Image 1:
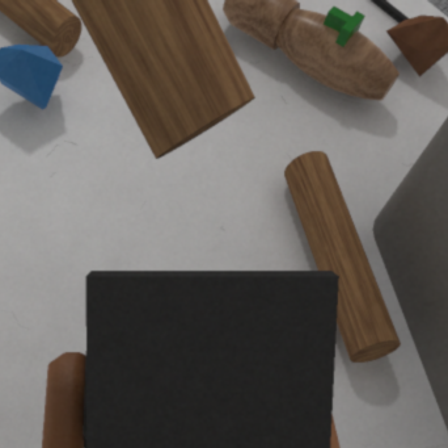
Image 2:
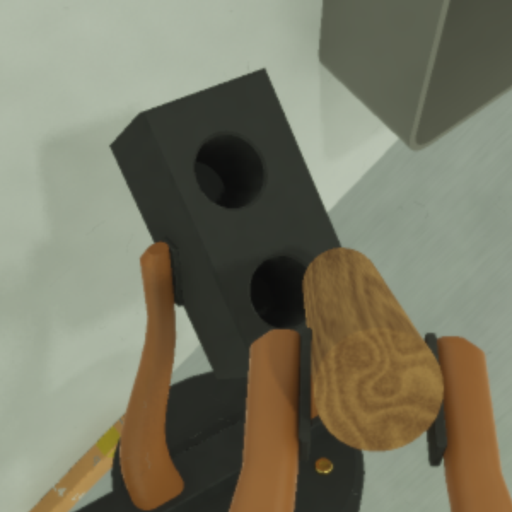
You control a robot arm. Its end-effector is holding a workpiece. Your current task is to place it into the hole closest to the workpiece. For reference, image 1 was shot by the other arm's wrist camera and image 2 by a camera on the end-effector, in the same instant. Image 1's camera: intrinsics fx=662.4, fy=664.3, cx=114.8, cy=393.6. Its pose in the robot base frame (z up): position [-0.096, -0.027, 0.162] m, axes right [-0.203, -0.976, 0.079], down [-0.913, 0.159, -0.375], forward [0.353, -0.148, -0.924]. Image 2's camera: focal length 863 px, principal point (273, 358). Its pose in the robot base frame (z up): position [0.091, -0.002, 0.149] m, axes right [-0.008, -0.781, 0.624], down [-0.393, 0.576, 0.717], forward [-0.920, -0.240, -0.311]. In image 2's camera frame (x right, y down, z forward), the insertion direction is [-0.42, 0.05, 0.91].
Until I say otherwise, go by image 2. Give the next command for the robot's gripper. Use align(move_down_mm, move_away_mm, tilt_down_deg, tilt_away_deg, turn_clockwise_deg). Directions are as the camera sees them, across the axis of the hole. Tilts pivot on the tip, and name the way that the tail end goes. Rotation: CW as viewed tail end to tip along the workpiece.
align(-1.6, -2.5, -10, 29, 0)
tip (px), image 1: (204, 129)
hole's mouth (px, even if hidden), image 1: (182, 273)
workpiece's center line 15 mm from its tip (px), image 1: (142, 8)
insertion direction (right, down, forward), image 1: [0.00, 0.99, 0.15]
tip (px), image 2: (341, 286)
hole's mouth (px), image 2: (284, 291)
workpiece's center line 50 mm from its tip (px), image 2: (367, 359)
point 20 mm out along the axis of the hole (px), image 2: (335, 278)
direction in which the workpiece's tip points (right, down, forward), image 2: [0.02, -0.25, 0.97]
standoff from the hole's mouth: 16.9 mm
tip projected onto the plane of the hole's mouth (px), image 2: (298, 297)
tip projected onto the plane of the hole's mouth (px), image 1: (201, 273)
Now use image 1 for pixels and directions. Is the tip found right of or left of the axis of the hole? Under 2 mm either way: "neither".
right
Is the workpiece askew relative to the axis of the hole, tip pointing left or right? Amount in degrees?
right, 29 degrees
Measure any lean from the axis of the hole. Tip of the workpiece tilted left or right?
Right
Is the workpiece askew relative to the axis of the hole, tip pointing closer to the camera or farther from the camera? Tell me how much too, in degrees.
farther, 10 degrees
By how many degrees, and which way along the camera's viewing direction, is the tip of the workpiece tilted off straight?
10° away from the camera
